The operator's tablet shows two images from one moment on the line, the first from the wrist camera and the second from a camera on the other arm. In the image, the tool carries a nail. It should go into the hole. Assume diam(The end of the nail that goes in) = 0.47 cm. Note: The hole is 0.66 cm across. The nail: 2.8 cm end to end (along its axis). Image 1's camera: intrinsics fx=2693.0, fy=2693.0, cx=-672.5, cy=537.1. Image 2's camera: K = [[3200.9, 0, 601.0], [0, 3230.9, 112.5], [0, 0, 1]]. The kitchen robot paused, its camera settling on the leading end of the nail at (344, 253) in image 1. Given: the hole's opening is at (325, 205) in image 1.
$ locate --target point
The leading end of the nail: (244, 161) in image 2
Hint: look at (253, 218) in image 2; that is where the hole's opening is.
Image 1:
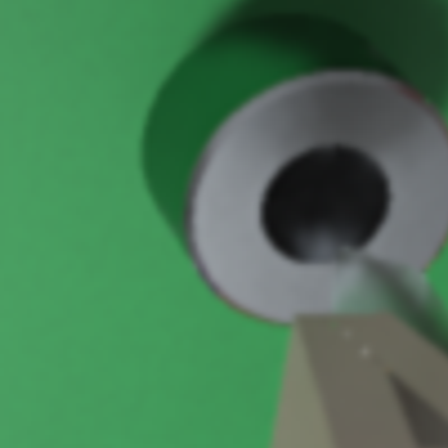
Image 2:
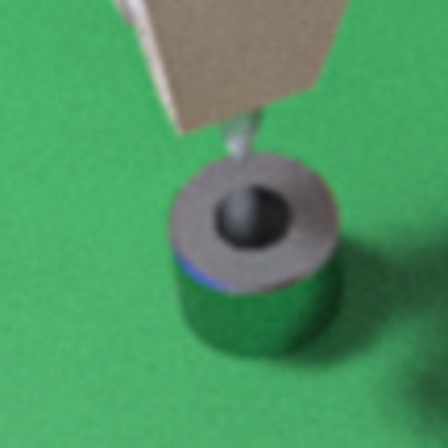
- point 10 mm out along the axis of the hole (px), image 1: (384, 279)
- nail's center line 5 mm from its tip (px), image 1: (371, 292)
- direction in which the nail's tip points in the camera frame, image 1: [0.08, -0.46, 0.88]
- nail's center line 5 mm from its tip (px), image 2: (238, 122)
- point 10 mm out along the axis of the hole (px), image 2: (245, 145)
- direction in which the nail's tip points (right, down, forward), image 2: [-0.01, 0.63, 0.78]
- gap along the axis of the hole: 7 mm
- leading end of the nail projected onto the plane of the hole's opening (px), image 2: (249, 209)
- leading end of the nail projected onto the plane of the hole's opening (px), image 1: (307, 204)

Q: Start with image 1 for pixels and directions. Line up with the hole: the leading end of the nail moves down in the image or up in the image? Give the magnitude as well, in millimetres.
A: 0 mm

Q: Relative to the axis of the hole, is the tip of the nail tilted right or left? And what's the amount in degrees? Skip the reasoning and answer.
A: right, 2 degrees

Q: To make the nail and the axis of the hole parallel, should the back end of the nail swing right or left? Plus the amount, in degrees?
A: right, 2 degrees
